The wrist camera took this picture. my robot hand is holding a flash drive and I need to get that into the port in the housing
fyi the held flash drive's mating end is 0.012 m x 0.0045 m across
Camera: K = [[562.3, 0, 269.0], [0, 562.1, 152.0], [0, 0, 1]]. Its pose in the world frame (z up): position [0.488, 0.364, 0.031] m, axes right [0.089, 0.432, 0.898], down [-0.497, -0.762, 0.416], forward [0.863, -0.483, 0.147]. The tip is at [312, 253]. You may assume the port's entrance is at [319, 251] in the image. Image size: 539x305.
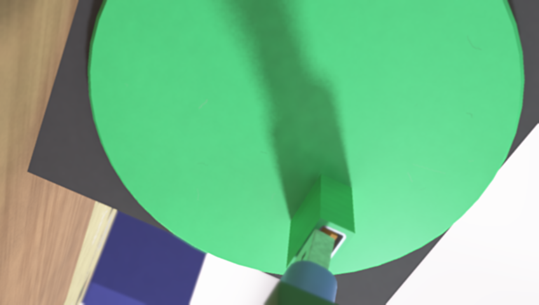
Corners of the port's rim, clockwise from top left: [323, 226], [344, 235], [316, 275], [295, 266]
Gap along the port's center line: 2 mm
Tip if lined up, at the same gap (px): [319, 256]
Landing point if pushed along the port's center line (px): [312, 248]
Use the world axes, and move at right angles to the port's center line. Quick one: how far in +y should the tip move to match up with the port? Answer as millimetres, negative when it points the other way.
0
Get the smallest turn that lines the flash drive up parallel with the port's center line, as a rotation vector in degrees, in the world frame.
[0, 8, -1]
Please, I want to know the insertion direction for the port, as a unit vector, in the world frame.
[1.00, 0.00, 0.00]
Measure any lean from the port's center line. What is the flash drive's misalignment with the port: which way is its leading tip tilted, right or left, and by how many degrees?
Right, 8 degrees
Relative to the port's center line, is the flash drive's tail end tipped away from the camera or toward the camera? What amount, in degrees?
Toward, 3 deg
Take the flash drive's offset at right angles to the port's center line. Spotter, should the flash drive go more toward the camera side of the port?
No
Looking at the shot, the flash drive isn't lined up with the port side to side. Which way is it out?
Left
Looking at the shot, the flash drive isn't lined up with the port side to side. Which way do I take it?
Right
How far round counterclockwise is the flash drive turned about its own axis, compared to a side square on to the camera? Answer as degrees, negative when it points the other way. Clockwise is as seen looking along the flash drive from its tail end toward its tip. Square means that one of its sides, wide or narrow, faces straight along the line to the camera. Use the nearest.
-15
